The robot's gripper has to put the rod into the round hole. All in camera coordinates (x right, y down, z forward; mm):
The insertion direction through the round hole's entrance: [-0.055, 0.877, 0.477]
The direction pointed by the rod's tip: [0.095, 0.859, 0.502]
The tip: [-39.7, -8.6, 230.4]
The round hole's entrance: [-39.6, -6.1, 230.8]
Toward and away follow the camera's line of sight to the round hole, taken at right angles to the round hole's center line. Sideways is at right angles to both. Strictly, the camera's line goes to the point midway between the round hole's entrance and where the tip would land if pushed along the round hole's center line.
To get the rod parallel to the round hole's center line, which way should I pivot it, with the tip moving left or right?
Left
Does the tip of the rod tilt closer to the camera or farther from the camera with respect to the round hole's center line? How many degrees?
0°
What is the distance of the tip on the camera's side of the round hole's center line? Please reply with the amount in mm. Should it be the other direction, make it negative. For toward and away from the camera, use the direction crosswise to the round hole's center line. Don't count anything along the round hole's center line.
-0.8
